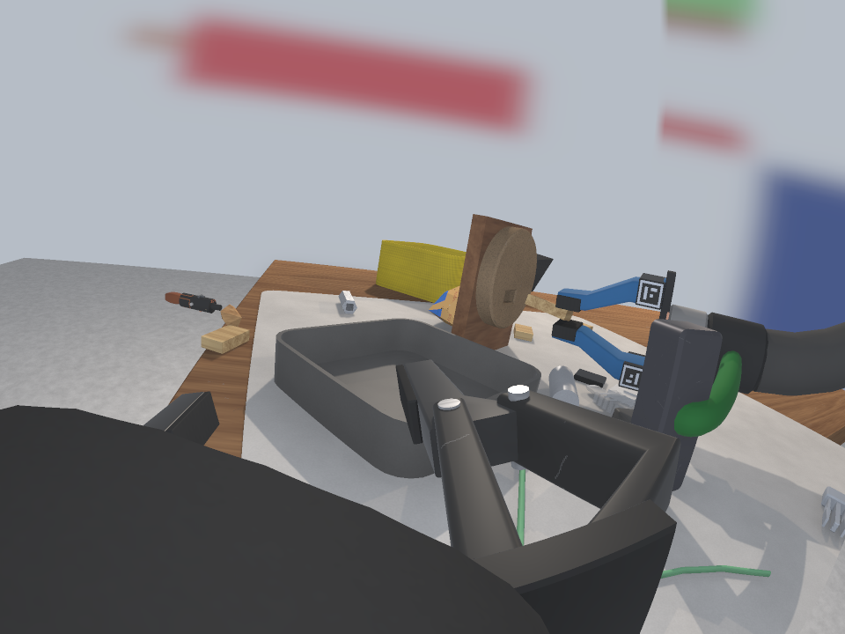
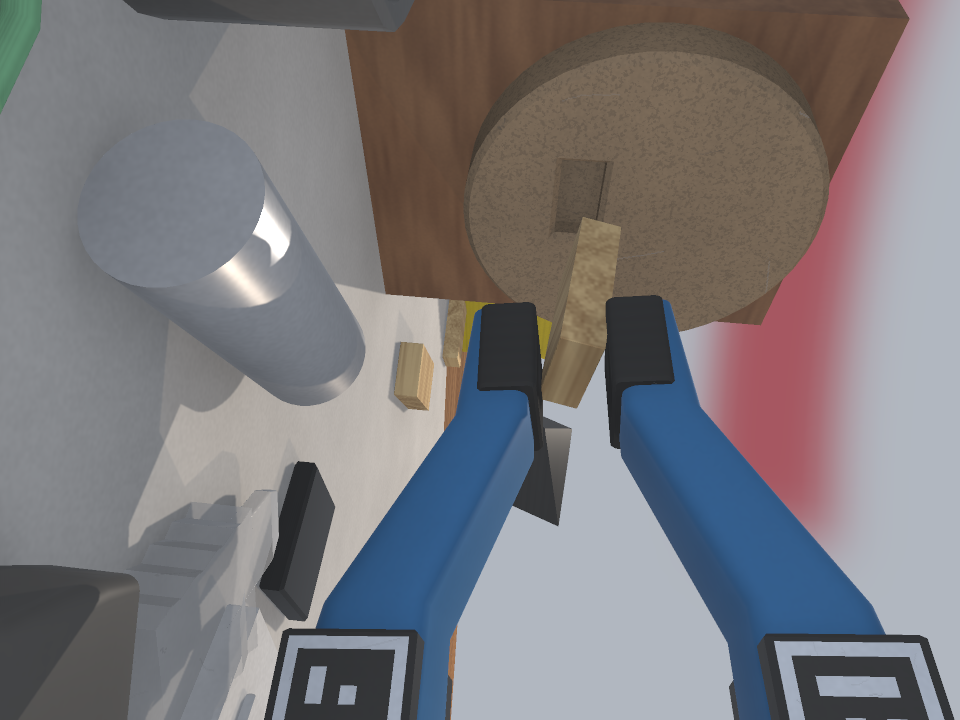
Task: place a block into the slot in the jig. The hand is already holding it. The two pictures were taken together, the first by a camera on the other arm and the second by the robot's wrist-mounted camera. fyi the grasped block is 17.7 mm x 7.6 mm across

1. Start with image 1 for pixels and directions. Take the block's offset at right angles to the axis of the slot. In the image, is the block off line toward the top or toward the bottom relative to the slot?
Toward the top
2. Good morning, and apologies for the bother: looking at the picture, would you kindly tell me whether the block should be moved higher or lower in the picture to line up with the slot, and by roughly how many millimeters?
Lower, by 2.3 mm
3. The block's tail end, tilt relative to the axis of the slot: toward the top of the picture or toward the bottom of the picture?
Down
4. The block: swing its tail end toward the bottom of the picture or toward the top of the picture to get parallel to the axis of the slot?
Up
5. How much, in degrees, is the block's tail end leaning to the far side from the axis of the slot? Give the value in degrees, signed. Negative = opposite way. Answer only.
0
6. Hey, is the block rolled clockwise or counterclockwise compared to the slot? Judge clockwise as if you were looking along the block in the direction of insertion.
Clockwise
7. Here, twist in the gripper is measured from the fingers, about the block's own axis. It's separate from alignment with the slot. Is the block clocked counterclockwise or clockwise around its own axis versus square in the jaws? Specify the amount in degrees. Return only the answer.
Clockwise, 16°
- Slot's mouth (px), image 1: [510, 297]
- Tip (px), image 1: [530, 299]
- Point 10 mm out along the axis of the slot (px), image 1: [522, 300]
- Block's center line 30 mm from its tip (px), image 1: [567, 315]
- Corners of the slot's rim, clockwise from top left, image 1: [506, 291], [516, 290], [514, 302], [503, 304]
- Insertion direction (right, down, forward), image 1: [-0.78, -0.28, 0.57]
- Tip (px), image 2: [589, 255]
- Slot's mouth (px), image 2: [579, 202]
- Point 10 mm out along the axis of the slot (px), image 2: [578, 233]
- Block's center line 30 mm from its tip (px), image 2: [570, 368]
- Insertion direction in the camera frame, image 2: [0.11, -0.78, 0.62]
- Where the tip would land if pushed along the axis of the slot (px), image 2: [590, 202]
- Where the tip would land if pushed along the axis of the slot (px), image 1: [510, 294]
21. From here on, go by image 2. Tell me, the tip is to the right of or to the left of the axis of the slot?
Right
